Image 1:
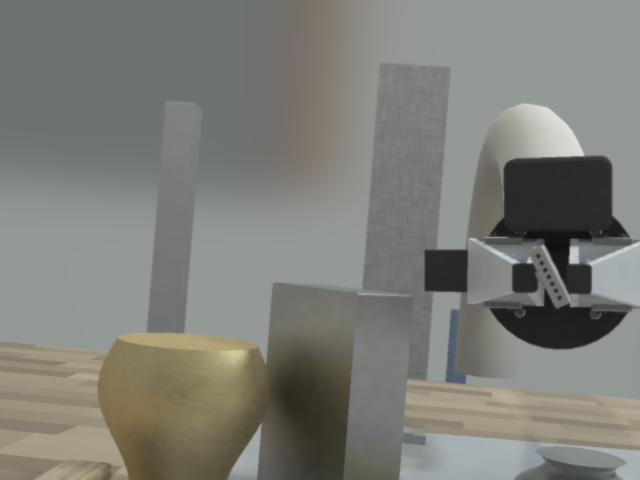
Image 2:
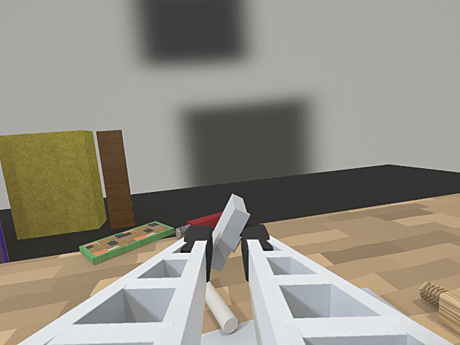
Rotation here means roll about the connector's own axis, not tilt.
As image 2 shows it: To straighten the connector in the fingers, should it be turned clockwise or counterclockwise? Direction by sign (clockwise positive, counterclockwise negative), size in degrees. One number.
-27.1
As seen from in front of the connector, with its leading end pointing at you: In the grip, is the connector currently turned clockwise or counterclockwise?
counterclockwise
